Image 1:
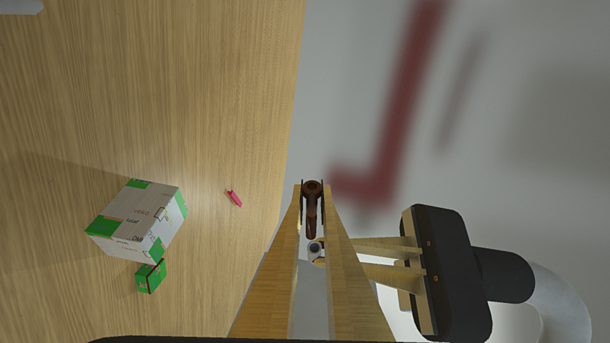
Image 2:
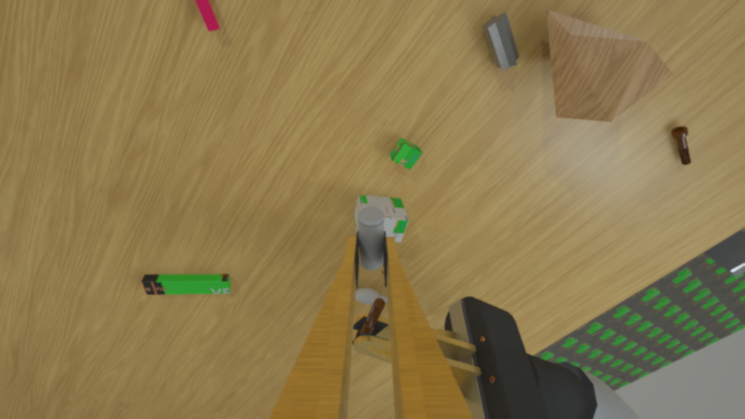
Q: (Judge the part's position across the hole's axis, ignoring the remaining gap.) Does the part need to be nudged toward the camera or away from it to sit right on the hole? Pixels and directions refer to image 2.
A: Toward it

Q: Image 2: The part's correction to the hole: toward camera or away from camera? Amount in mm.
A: Toward camera, 3.0 mm.

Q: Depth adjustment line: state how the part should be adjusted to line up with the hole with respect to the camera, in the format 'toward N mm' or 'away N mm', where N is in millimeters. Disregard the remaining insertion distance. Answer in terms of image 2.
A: toward 3.0 mm

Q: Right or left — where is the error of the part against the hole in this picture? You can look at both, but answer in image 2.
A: Right

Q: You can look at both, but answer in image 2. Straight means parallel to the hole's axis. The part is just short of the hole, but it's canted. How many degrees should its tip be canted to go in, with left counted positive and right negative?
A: +15°

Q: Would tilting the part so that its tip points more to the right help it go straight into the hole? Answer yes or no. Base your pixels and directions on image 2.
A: no
